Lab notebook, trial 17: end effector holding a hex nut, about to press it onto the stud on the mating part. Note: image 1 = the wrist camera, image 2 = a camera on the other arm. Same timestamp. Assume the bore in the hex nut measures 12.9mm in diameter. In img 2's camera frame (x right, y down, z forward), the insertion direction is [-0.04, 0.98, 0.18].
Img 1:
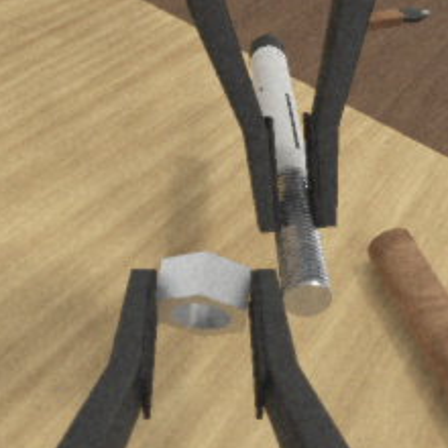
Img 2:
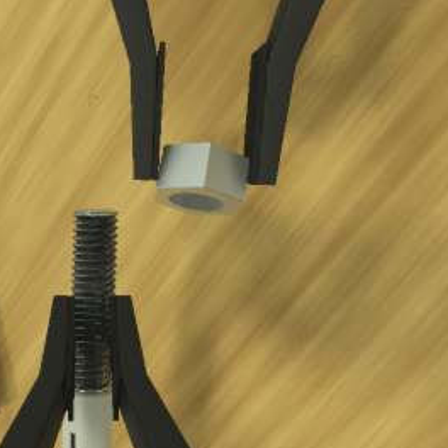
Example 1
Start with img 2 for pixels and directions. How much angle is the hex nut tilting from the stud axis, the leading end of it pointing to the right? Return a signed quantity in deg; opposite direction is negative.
-7
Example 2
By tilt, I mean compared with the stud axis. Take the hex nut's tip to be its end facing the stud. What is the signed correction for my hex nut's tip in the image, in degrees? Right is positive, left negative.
7°
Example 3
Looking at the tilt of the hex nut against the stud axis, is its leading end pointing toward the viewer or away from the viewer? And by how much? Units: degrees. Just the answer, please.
toward, 21°
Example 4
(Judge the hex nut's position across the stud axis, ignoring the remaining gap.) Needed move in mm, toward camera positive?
-11.5 mm
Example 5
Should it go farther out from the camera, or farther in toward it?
Farther out from the camera, 11.5 mm.
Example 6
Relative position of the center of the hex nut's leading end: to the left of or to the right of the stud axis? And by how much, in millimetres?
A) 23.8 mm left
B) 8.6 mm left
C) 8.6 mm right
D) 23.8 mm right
D
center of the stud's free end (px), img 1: (307, 300)
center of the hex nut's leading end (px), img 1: (207, 274)
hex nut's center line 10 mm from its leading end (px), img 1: (201, 316)
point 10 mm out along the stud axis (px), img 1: (312, 332)
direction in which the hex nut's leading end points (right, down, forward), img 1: [0.13, -0.85, 0.52]
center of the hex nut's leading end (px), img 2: (196, 202)
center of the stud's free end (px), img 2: (96, 210)
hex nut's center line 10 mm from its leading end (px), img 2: (203, 161)
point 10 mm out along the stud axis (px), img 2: (97, 170)
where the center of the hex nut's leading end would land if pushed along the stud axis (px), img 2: (195, 219)
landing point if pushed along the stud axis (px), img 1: (207, 262)
